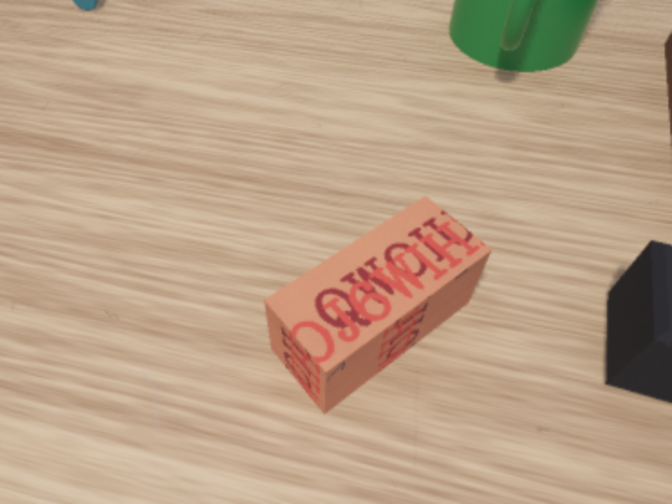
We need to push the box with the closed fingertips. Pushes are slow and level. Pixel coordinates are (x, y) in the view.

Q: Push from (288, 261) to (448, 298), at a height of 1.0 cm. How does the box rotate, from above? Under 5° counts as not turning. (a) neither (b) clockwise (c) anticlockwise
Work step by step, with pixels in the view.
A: In the view, it goes mostly right.
The center of mass is at (376, 301). Projected to the push's height, it's at (374, 311).
The push's line passes above the center of mass.
Pushing right, above the center of mass, turns it clockwise.
Answer: b
